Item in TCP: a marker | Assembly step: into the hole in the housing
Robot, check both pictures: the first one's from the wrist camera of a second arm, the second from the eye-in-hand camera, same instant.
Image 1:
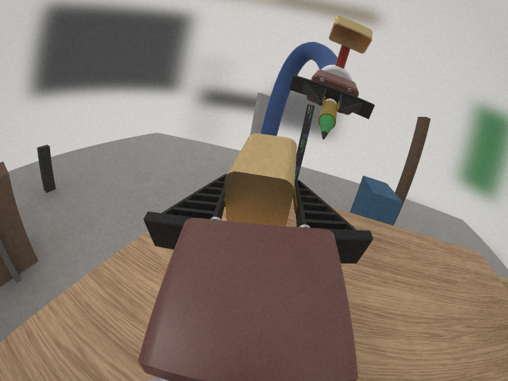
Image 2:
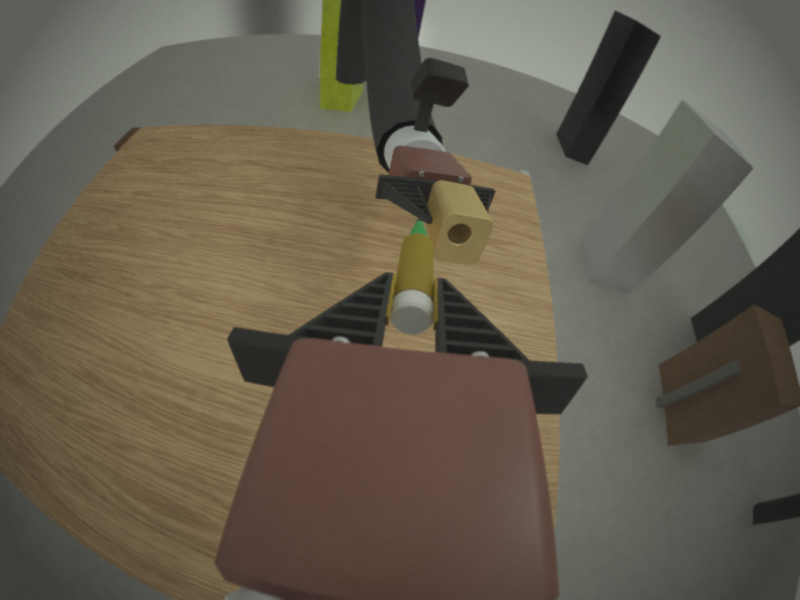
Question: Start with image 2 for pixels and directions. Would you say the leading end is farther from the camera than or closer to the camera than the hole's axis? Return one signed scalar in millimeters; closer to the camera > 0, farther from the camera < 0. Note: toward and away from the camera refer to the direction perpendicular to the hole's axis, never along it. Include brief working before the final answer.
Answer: Image 2: leading end at (419, 218), hole at (459, 234)
Image 1: leading end at (323, 138), hole at (276, 155)
Let g be the gap along the axis, d the offset away from image 2's camera, and s the offset to the right in image 2
s ≈ -19.9 mm
In image 2 it looks -16.5 mm out along the axis: 0.59 g + 0.81 d + 0.06 s = -16.5
In image 1 it looks 20.0 mm out along the axis: 0.47 g - 0.8 d + 0.37 s = 20.0
Solving: g = 11.6 mm, d = -27.4 mm
Answer: 27.4

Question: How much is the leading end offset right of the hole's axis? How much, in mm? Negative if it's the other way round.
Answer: -19.9

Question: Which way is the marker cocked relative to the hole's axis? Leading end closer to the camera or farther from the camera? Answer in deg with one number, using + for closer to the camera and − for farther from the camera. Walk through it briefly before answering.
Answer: Leading end at (419, 218)
50 mm back along its center line: (415, 265)
If it were straight, that would be at (432, 275)
The difference has a component of 13.6 px closer to the camera
At about 1.75 px/mm, that's 13.6 / 1.75 = 7.8 mm
Its rear end leans asin(7.8 / 50) = 9° that way, so its leading end points farther from the camera
Answer: -9
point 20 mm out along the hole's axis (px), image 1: (279, 143)
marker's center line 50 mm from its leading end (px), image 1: (328, 115)
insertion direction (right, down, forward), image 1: [-0.20, 0.59, -0.78]
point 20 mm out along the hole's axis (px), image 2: (466, 253)
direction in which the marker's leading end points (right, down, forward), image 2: [0.08, -0.62, 0.78]
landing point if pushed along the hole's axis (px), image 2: (417, 208)
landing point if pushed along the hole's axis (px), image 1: (325, 145)

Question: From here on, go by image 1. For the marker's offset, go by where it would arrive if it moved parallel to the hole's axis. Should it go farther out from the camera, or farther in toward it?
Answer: Farther out from the camera, 9.0 mm.

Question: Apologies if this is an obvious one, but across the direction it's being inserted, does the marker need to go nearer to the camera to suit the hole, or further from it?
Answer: further
